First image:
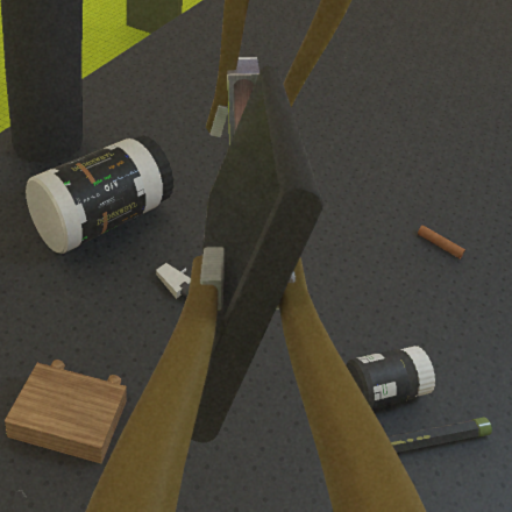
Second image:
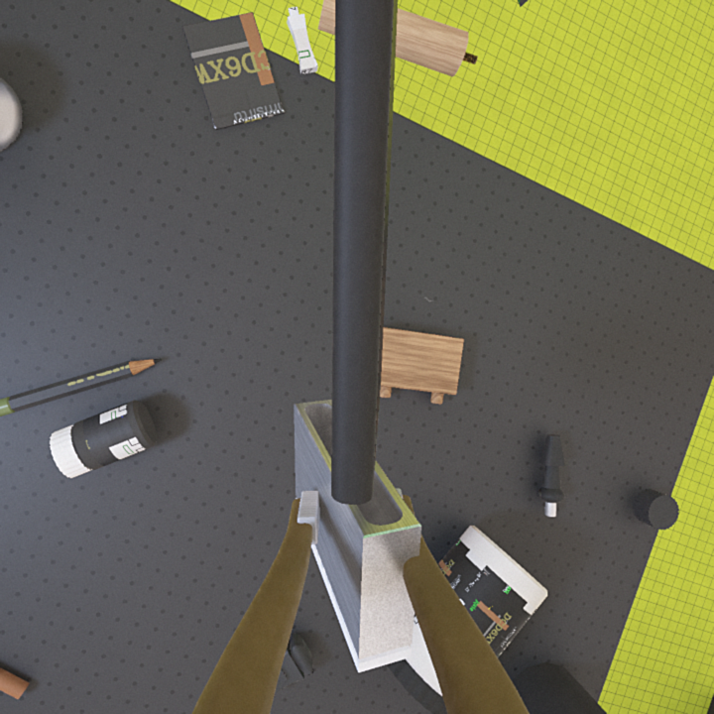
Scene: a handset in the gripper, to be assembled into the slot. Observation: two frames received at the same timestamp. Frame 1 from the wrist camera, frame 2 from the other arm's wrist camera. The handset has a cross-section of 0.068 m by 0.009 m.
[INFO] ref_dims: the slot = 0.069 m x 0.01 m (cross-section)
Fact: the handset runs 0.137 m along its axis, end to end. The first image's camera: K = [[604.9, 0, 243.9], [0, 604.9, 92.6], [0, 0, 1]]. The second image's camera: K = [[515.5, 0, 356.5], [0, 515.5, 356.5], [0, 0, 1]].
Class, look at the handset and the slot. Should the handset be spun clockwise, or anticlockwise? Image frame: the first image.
anticlockwise
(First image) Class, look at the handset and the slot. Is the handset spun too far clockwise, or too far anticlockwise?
clockwise
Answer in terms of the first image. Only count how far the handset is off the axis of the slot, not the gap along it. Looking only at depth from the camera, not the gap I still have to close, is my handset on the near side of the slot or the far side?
It's on the near side.
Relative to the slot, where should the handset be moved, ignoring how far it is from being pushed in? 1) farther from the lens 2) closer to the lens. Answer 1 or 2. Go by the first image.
1
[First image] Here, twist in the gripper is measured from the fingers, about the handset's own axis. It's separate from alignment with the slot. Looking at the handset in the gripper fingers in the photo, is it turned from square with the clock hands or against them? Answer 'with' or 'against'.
with
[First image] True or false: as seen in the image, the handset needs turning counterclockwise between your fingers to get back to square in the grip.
True
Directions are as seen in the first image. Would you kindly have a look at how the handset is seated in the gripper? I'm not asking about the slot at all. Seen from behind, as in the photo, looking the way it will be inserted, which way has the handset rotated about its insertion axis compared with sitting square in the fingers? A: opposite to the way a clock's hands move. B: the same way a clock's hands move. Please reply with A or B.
B
